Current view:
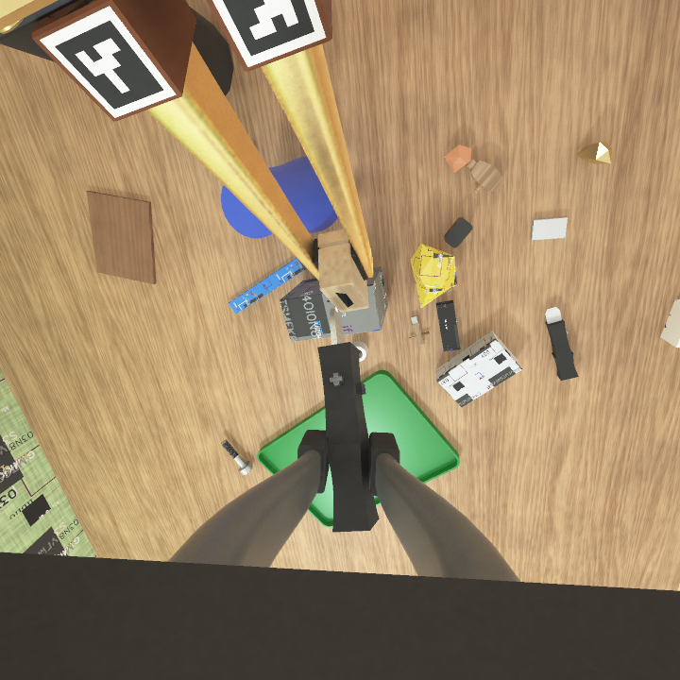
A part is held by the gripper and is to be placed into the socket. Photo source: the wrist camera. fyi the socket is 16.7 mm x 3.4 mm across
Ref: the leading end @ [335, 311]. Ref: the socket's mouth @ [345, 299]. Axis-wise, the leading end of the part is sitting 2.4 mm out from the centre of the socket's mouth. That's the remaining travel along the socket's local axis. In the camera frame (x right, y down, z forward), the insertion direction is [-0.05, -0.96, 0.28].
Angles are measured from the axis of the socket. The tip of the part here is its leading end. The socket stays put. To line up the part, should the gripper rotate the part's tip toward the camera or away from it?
Rotate the tip 1.5° away from the camera.
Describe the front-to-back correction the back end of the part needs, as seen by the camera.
Leaning toward the camera
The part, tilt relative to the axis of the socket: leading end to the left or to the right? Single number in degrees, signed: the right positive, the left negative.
-2.6
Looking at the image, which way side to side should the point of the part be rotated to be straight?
Right
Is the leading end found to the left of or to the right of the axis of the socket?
left
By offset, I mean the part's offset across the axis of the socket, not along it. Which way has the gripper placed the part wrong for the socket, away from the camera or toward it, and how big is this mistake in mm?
Away from the camera, 5.4 mm.
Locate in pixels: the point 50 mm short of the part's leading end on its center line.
[348, 439]
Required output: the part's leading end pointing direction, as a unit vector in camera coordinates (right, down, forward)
[-0.10, -0.96, 0.26]
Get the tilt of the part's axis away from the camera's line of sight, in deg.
70.6 deg
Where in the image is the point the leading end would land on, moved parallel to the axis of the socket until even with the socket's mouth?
[334, 305]
